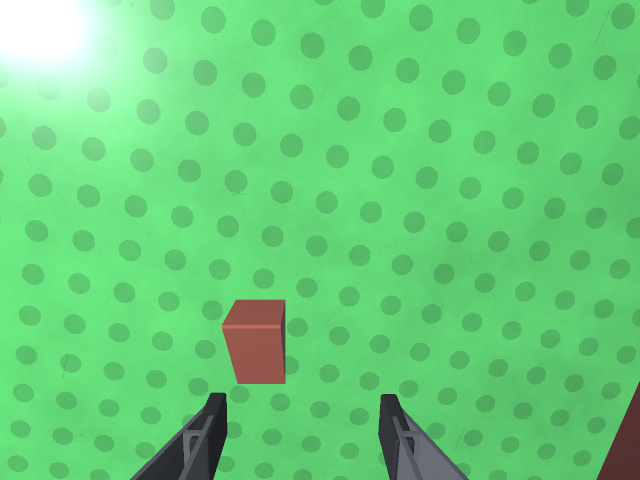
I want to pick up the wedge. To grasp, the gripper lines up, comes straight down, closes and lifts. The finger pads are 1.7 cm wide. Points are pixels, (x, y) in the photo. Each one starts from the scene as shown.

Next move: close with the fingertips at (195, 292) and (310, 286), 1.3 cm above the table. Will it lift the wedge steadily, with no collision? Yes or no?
No

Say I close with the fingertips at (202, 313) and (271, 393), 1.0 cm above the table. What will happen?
It slips out of the fingers as they lift.

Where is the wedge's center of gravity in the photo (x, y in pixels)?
(258, 339)

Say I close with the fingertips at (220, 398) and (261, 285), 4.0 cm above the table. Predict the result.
The fingers miss it, and close on air.

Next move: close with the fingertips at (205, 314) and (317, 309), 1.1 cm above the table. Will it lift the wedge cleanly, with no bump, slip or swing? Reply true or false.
true

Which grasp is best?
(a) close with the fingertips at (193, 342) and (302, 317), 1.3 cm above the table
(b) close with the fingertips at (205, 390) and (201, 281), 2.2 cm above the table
(a)
